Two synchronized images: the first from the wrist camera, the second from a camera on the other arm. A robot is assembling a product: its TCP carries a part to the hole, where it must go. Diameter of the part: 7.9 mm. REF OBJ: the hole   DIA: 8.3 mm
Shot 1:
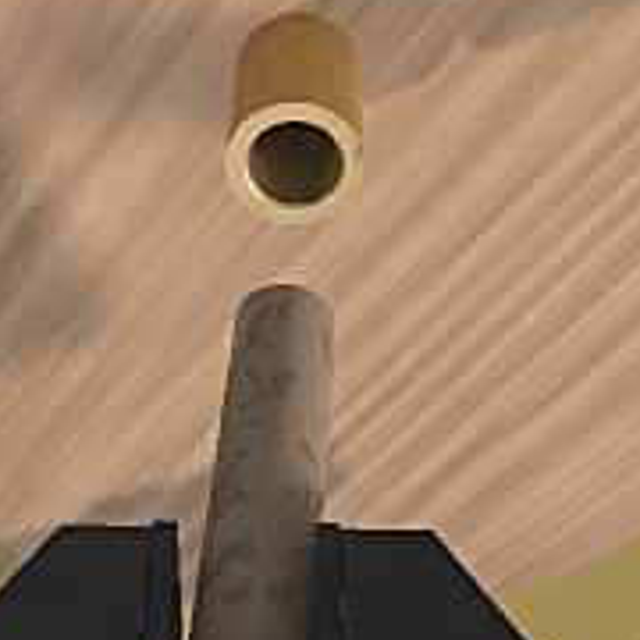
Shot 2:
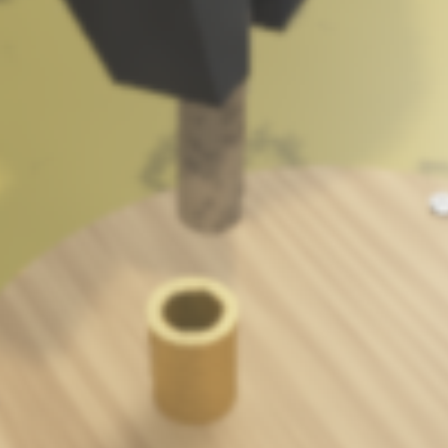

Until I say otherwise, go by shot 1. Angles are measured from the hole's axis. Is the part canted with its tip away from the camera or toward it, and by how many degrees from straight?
Tip toward the camera, 3°
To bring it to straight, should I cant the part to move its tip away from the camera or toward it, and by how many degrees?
Tip away from the camera, 3°
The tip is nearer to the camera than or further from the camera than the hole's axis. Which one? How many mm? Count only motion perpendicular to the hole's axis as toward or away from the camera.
Further, 2.9 mm
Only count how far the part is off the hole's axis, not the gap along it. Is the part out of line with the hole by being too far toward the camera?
No
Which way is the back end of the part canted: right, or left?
It's canted left.
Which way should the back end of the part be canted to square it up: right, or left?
It should be canted right.
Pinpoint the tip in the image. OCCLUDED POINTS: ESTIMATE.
x=286, y=314
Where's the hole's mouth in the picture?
x=294, y=165
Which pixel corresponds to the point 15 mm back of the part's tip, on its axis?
x=271, y=449
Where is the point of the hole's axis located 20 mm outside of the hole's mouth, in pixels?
x=288, y=304
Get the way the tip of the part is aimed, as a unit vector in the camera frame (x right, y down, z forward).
[0.09, -0.72, 0.69]
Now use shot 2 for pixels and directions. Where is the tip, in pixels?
x=209, y=218
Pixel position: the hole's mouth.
x=192, y=309
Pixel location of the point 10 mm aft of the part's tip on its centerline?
x=210, y=156
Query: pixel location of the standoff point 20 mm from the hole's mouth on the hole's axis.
x=188, y=195
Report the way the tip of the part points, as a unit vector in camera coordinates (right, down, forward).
[-0.02, 0.68, 0.73]
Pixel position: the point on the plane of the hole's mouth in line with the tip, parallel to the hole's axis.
x=211, y=317
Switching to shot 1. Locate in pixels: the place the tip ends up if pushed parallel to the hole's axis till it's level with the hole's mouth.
x=291, y=194
